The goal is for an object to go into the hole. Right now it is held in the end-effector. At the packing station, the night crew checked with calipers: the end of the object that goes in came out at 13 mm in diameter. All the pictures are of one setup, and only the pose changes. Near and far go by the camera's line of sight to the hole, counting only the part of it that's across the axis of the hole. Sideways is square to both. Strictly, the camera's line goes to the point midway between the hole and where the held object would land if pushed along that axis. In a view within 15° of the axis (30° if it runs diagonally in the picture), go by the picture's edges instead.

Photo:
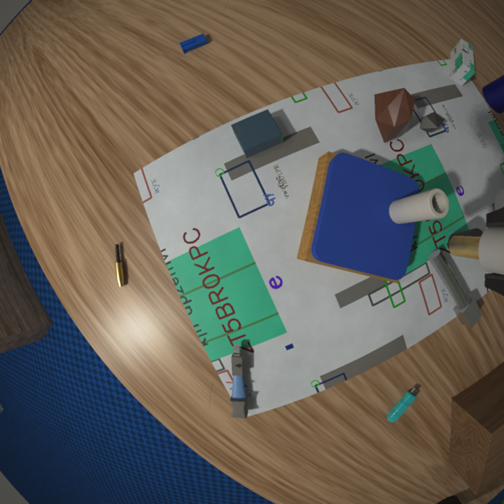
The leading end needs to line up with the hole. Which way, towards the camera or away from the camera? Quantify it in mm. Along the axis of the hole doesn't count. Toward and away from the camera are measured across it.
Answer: 9.0 mm towards
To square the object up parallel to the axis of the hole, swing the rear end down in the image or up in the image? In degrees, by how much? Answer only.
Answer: 3 degrees up
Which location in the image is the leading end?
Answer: (455, 245)

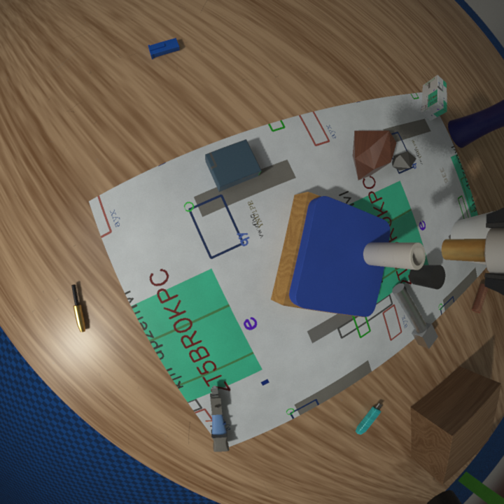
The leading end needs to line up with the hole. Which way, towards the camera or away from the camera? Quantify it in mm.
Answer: 2.6 mm away
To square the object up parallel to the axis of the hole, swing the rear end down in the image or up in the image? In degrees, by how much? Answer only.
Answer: 0 degrees
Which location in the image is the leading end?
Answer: (446, 249)

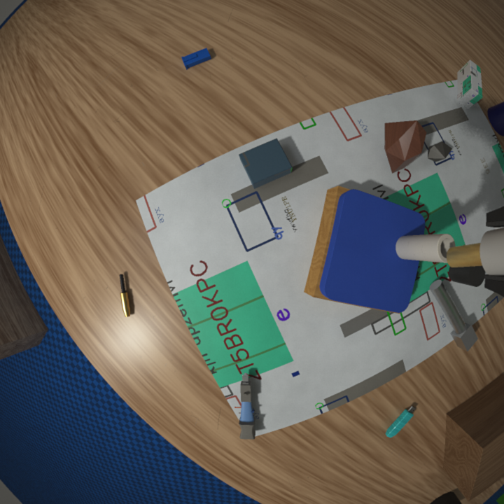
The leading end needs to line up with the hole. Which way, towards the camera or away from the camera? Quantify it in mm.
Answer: 0.3 mm away
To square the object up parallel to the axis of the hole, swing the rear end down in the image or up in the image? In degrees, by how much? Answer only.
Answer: 6 degrees down
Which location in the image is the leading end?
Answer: (452, 257)

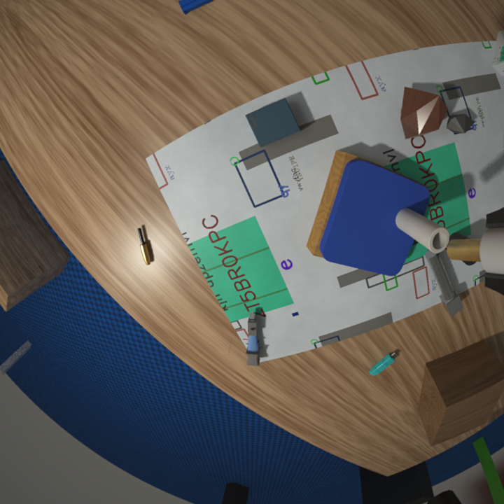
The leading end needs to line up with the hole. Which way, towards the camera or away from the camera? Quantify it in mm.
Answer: 0.0 mm
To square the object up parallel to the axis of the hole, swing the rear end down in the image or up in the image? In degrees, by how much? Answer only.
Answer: 21 degrees down
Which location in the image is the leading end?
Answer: (453, 249)

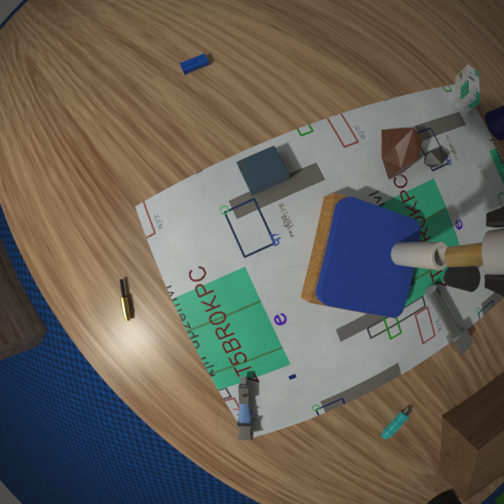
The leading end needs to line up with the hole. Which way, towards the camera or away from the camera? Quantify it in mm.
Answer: 1.5 mm away
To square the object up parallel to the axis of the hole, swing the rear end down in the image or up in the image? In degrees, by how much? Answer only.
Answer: 6 degrees down
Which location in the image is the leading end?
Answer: (450, 256)
